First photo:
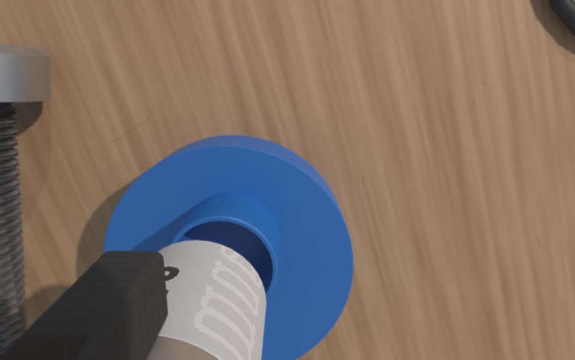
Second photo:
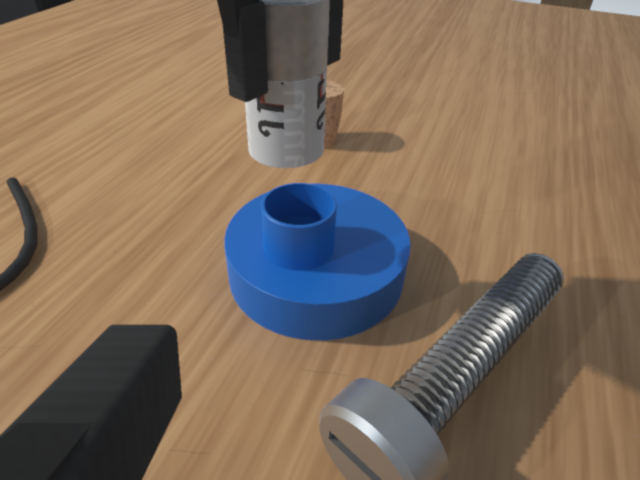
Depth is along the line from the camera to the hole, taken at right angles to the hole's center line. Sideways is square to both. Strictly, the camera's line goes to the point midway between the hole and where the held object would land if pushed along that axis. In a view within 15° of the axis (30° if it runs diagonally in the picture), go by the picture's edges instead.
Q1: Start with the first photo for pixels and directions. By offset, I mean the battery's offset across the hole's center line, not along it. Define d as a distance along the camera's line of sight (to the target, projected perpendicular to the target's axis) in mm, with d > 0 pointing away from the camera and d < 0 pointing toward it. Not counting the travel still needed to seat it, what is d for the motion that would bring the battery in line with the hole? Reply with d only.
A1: 6.4
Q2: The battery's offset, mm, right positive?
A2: -2.1 mm
